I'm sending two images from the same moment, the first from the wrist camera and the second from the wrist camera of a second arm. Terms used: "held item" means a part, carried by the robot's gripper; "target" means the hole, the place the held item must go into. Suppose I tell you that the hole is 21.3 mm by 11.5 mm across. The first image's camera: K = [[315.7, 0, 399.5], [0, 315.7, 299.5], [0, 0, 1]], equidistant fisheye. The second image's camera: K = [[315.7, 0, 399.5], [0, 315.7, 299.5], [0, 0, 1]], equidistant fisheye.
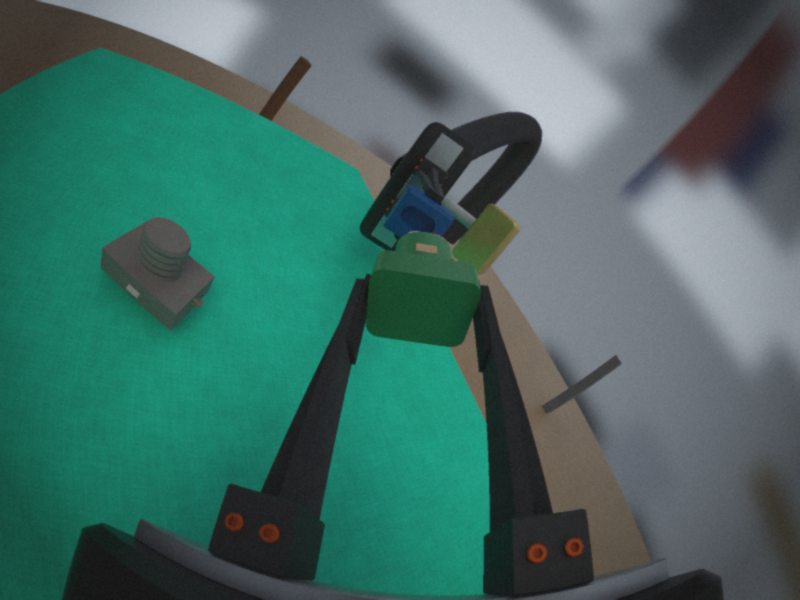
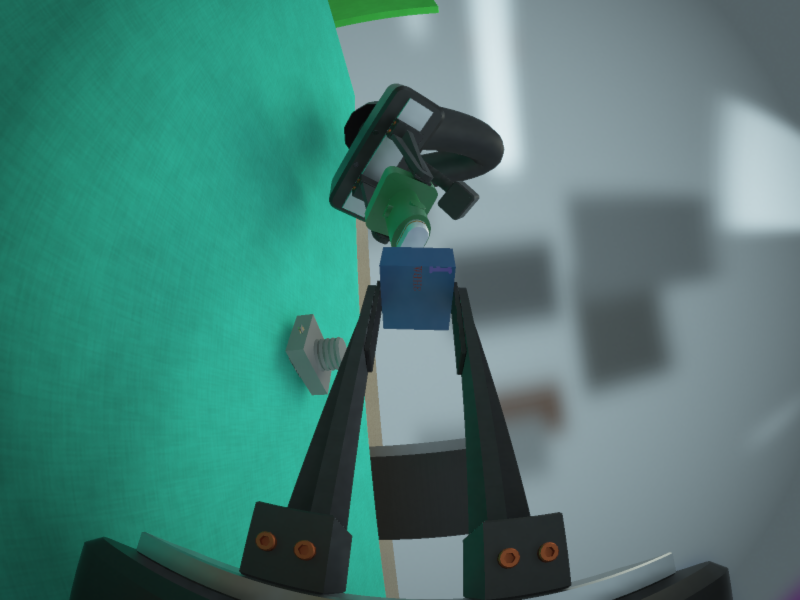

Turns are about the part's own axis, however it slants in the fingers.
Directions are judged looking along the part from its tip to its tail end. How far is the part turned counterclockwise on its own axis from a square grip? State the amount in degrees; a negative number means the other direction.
6.9
